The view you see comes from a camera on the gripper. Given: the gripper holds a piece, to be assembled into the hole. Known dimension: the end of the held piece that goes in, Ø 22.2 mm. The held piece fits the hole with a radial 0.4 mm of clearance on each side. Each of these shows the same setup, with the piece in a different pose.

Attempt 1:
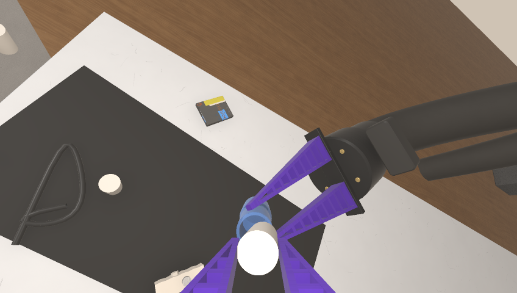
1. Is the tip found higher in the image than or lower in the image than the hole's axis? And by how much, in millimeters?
Lower, 2.6 mm
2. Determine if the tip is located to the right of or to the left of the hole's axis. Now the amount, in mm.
Right, 6.0 mm
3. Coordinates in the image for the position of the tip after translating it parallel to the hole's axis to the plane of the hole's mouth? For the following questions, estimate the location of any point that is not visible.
(262, 234)
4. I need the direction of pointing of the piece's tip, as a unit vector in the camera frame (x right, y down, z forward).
[0.11, 0.16, 0.98]

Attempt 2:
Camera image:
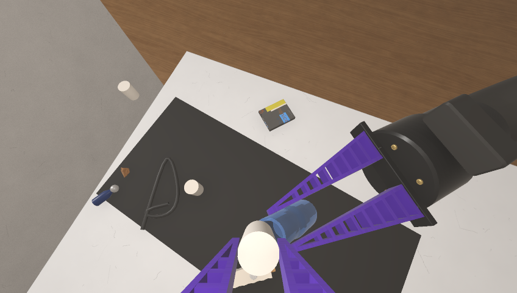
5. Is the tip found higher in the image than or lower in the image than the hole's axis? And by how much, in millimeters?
Higher, 3.2 mm
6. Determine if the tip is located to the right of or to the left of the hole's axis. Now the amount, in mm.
Left, 2.5 mm
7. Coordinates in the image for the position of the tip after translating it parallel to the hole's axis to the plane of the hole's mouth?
(265, 231)
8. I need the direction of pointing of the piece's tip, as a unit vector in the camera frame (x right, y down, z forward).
[0.00, 0.12, 0.99]

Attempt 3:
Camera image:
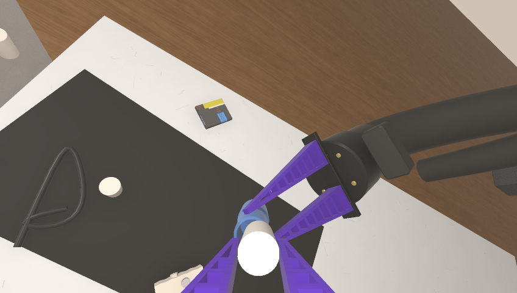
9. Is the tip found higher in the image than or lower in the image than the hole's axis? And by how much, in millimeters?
Higher, 2.1 mm
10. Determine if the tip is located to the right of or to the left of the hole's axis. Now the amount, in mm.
Right, 5.3 mm
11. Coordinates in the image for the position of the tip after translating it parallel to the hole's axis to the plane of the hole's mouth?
(258, 232)
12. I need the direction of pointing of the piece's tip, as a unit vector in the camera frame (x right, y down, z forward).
[0.00, 0.12, 0.99]

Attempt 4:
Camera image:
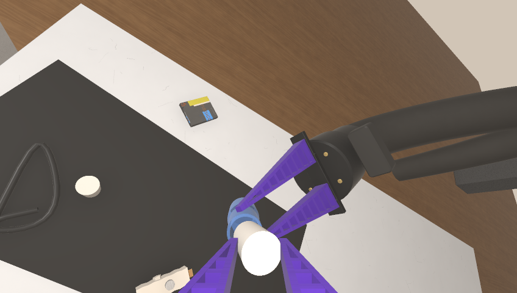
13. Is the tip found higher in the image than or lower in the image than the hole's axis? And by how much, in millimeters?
Lower, 0.1 mm
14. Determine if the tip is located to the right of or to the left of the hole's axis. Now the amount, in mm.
Right, 1.8 mm
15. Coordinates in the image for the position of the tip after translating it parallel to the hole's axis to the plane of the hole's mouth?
(247, 232)
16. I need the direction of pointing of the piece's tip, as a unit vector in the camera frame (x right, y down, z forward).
[-0.27, 0.12, 0.96]

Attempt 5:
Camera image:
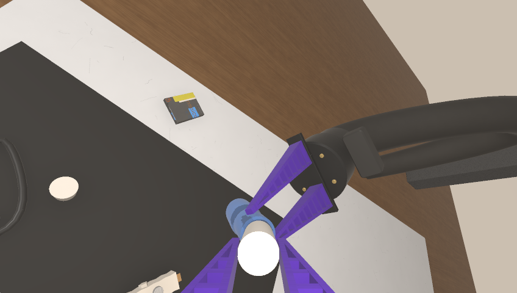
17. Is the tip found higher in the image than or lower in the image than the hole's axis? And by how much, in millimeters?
Higher, 1.9 mm
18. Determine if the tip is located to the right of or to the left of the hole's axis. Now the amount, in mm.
Left, 1.8 mm
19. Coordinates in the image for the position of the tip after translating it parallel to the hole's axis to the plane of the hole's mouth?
(256, 232)
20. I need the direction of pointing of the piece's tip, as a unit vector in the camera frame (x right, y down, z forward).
[0.00, 0.12, 0.99]
